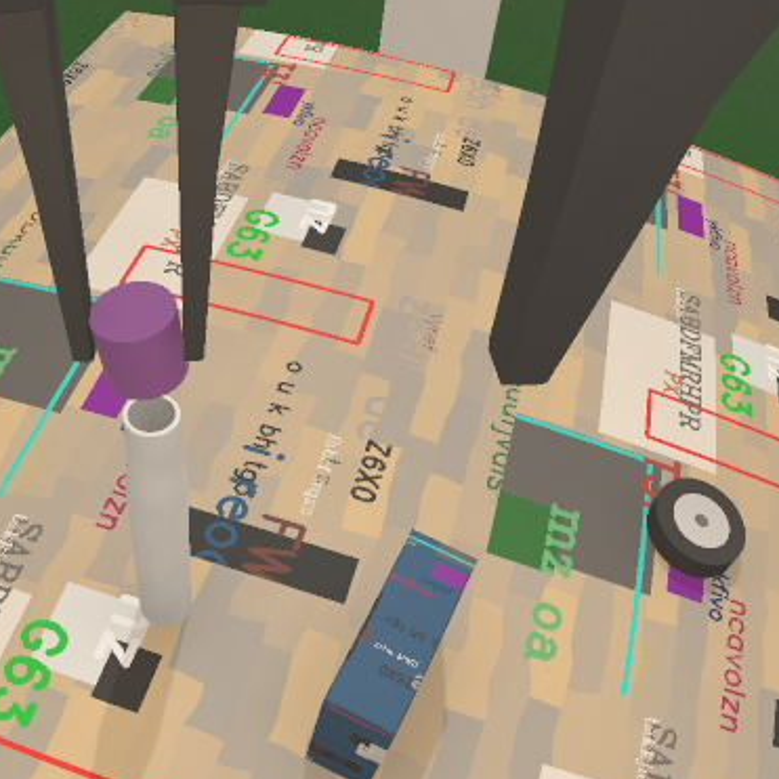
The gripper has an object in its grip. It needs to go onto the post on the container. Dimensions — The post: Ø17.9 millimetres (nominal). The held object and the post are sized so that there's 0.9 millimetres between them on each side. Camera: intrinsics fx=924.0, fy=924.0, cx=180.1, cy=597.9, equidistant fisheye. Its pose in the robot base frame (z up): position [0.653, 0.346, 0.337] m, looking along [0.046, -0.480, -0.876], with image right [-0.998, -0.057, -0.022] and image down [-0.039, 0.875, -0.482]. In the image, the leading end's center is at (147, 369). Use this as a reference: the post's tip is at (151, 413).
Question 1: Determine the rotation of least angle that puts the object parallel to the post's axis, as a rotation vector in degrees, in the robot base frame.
[0, -7, 0]
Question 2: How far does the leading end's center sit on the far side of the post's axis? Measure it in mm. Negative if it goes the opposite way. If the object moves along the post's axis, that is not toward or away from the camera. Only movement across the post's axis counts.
-8.8
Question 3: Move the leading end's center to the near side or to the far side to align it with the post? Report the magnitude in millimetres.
far side, 8.8 mm
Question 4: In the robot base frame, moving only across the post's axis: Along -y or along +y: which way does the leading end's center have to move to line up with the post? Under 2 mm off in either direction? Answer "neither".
-y
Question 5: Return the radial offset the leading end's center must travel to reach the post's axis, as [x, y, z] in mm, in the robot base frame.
[0.9, -8.8, 0.0]
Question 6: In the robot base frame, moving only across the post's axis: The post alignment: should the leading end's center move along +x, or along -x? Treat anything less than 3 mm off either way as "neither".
neither
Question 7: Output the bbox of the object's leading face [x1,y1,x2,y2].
[106, 340, 188, 401]
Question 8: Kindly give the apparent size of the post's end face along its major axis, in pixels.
59 px
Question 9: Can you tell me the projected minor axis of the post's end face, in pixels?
44 px
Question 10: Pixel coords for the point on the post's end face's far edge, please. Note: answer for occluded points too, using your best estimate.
(149, 392)
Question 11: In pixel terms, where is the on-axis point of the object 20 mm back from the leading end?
(134, 317)
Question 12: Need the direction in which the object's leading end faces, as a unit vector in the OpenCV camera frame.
[0.14, 0.48, 0.87]
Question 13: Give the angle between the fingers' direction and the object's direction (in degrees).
7°
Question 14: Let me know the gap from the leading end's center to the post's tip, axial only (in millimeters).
29.2 mm
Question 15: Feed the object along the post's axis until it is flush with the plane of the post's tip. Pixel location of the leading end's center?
(152, 436)
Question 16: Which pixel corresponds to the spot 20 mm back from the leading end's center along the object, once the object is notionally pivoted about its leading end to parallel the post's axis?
(143, 317)
